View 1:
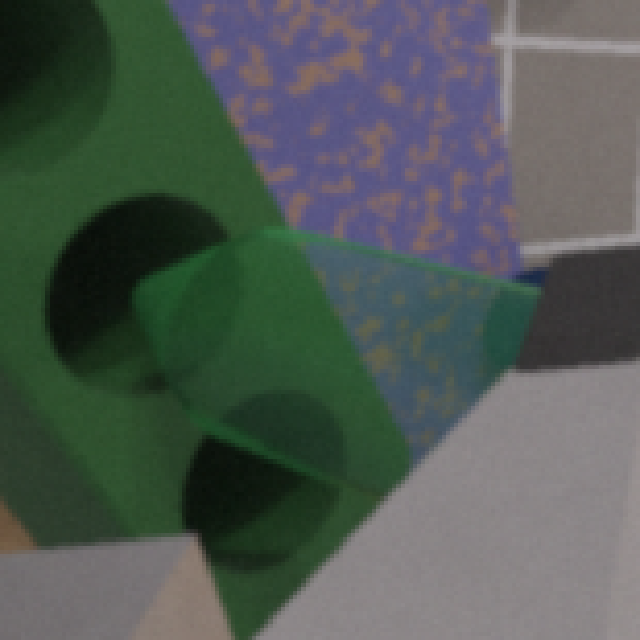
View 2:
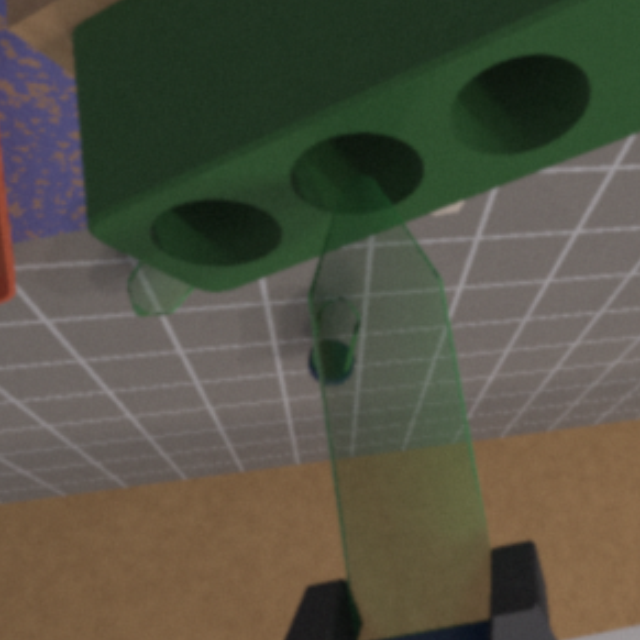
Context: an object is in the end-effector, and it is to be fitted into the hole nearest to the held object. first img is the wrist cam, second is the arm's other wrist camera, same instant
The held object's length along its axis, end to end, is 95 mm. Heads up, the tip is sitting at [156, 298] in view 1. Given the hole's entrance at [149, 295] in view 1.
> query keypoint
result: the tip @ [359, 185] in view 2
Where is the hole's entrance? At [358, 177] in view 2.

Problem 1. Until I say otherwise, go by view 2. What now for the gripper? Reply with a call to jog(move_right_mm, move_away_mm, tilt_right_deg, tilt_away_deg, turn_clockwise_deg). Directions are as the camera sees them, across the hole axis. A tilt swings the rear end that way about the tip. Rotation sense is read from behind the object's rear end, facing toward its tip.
jog(0.1, 0.0, 0, -1, 0)

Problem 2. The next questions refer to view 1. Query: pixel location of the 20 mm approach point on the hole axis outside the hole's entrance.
[243, 325]

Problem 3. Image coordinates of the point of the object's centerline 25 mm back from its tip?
[280, 338]

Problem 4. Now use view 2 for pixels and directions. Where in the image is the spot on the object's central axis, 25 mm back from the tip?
[378, 303]

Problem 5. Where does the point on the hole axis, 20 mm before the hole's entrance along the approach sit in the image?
[374, 270]

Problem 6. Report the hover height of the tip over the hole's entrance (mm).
2

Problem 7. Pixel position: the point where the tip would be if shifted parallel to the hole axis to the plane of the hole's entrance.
[358, 177]

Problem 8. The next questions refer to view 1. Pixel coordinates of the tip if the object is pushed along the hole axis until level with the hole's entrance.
[149, 296]

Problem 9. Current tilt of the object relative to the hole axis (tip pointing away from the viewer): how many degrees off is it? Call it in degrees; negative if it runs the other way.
-1
